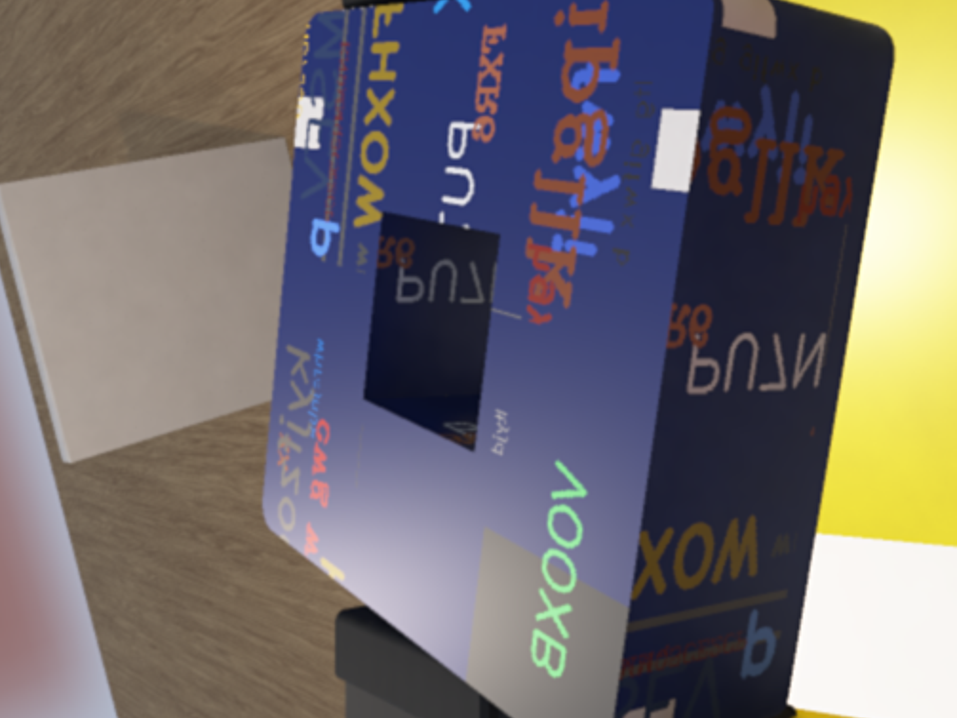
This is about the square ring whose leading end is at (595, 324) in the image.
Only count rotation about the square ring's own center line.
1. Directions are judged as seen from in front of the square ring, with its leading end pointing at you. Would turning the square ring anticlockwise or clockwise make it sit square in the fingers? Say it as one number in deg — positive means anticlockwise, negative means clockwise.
-10

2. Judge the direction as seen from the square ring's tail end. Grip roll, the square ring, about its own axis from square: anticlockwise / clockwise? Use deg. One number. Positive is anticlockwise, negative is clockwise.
-10

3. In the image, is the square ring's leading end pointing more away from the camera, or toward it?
Away

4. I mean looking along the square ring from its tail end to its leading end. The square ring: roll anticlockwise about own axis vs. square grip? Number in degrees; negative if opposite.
-10
